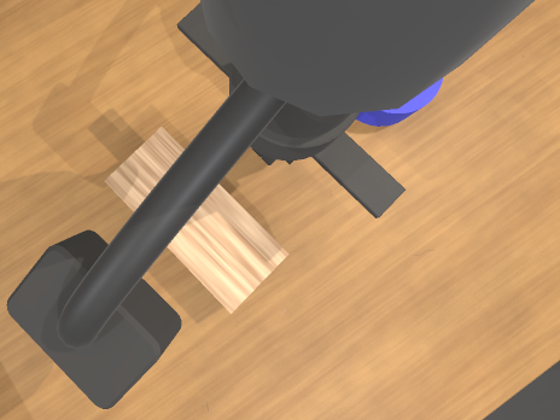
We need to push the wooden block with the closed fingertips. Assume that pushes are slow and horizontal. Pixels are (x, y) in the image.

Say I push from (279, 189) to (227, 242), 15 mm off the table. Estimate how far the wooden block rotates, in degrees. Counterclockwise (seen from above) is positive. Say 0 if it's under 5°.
-23
